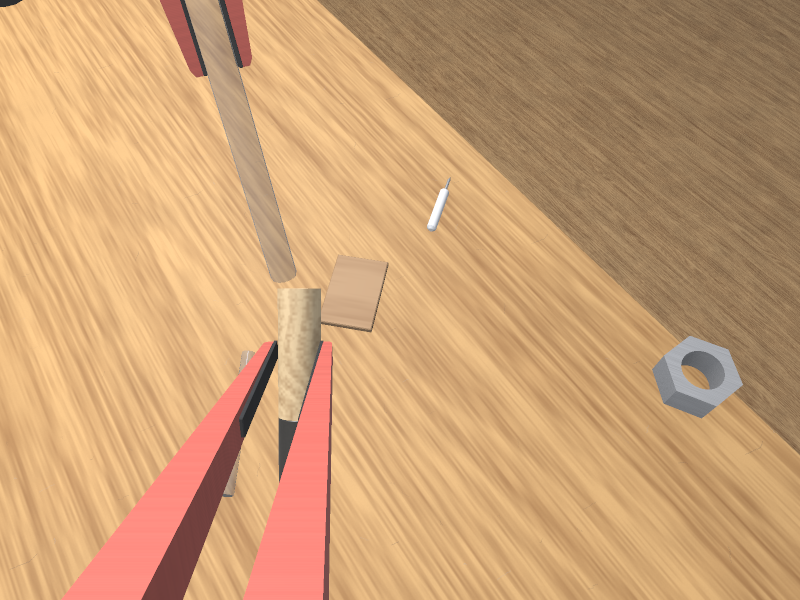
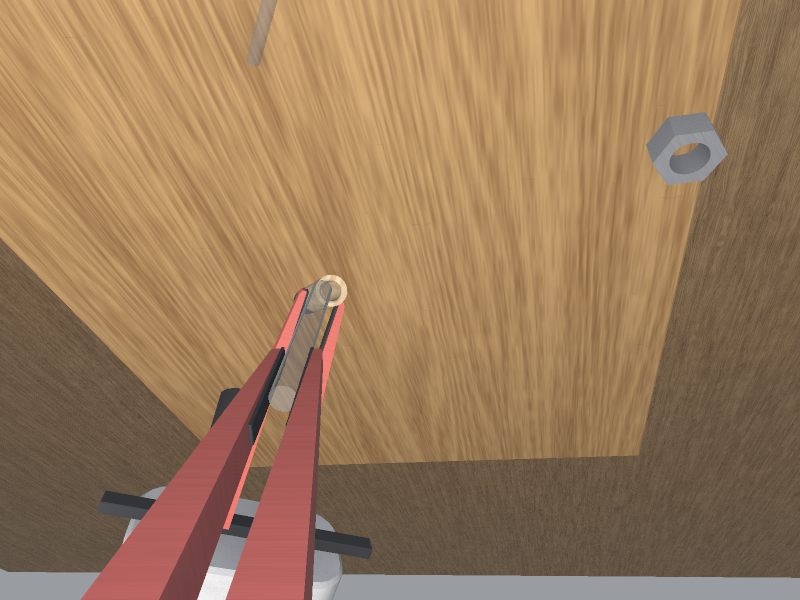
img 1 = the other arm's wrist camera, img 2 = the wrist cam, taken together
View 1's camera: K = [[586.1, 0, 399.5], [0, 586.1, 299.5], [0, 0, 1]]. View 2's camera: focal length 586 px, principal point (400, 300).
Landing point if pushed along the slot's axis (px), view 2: (320, 289)
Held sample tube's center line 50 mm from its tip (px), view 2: (303, 341)
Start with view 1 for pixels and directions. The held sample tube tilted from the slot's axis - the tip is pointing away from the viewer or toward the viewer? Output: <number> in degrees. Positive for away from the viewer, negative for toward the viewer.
+28
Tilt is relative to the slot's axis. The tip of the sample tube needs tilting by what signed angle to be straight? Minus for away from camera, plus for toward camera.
+28°
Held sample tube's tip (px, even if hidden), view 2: (322, 288)
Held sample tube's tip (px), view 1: (284, 276)
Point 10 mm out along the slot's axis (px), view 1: (299, 256)
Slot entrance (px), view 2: (331, 290)
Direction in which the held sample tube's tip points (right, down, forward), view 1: [0.16, 0.84, 0.52]
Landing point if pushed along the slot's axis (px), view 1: (284, 288)
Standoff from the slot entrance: 3.7 mm
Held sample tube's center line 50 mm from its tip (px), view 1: (235, 114)
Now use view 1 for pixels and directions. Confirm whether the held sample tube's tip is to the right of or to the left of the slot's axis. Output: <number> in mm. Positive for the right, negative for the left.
-4.6
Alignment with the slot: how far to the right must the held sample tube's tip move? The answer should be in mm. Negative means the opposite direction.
+4.6
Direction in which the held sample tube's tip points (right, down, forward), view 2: [0.00, -0.36, 0.93]
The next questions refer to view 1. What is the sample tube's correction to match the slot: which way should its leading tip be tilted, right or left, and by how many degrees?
Left, 14 degrees
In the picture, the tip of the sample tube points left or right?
right
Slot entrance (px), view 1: (299, 288)
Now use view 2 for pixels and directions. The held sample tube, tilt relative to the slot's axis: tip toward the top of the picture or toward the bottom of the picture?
Up
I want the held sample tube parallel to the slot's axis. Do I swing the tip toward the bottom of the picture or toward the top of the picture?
Down
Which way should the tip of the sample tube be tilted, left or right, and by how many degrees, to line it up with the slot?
Left, 16 degrees
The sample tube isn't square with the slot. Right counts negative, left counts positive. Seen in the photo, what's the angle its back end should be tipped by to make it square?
-16°
